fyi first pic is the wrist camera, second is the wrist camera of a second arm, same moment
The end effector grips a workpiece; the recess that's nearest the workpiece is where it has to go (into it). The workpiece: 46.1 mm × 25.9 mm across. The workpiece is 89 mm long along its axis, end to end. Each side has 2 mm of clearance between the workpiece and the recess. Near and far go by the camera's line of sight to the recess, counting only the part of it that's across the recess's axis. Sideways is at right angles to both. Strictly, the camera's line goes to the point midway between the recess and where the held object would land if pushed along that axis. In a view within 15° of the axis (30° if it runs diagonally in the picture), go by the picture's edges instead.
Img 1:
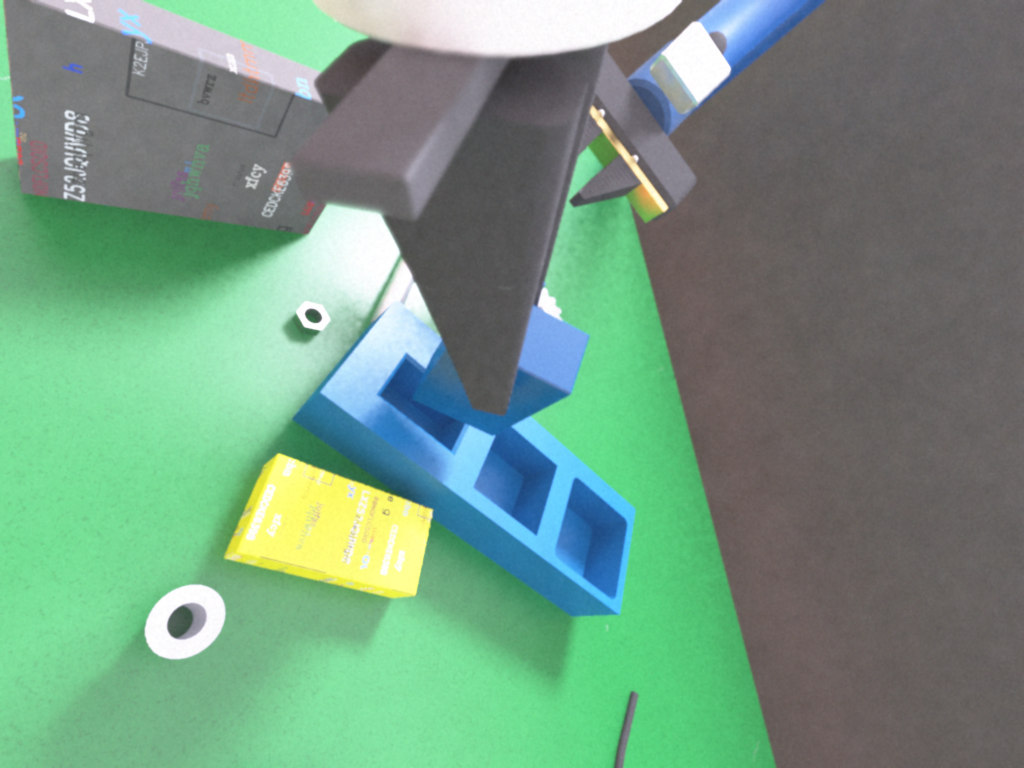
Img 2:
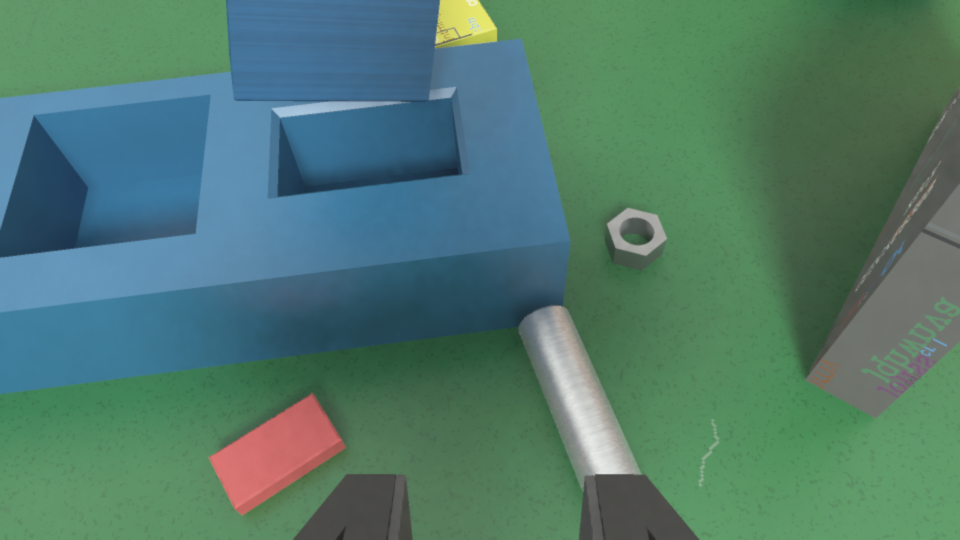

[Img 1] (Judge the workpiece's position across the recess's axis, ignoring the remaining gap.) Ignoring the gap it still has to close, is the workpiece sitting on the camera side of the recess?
No

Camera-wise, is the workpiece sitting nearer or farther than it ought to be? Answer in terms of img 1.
farther

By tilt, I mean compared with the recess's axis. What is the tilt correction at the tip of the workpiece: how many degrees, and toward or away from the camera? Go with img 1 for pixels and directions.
21° toward the camera

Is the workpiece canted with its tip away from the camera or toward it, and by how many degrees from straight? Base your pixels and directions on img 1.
Tip away from the camera, 21°

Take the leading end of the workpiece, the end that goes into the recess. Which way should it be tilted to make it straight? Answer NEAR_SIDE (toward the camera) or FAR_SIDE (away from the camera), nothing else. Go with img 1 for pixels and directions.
NEAR_SIDE

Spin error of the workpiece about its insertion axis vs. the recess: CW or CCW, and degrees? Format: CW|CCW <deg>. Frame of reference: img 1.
CCW 9

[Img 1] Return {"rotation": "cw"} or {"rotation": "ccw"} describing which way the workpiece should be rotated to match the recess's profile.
{"rotation": "cw"}

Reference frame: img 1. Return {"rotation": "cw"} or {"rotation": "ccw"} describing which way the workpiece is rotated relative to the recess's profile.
{"rotation": "ccw"}

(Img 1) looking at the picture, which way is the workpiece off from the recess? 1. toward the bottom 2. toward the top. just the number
1

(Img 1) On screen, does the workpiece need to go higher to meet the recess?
Yes

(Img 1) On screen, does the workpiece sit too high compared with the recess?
No
